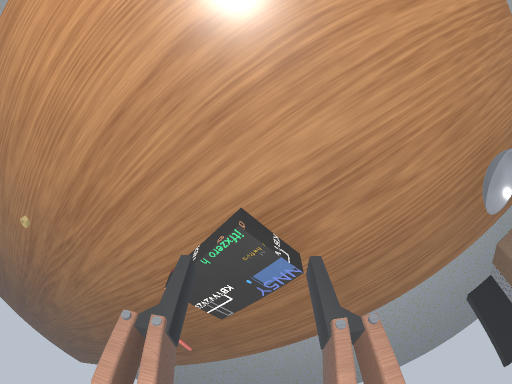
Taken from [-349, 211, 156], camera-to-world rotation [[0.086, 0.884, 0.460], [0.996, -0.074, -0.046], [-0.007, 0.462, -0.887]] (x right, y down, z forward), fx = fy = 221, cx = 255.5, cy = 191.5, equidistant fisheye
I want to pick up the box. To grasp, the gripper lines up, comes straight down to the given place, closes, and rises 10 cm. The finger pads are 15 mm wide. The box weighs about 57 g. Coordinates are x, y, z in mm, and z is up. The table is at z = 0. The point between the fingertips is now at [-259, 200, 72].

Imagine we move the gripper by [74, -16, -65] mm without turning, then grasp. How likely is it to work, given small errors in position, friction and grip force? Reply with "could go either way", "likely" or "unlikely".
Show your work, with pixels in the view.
Open fingertips: [212, 270] and [275, 271]
Their height above the table: 7 mm
Way in: a finger hits the box at [210, 288].
Answer: unlikely
